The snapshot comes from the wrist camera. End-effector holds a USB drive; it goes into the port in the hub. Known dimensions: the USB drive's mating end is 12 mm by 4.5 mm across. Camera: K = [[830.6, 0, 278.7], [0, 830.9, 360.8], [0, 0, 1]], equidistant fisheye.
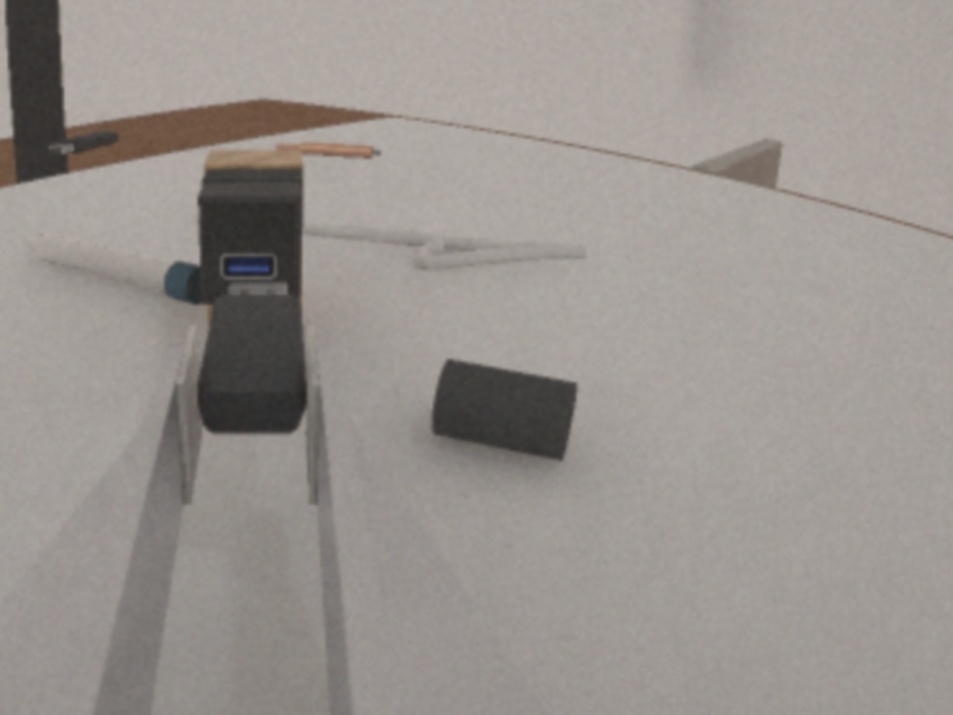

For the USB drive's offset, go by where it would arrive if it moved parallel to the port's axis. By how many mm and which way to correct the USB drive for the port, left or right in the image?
2.8 mm left

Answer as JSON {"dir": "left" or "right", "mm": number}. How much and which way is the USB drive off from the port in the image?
{"dir": "right", "mm": 2.8}

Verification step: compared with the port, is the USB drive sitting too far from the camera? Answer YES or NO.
NO

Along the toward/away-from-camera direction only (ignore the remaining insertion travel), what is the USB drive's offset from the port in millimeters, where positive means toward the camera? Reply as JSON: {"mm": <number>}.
{"mm": 3.2}
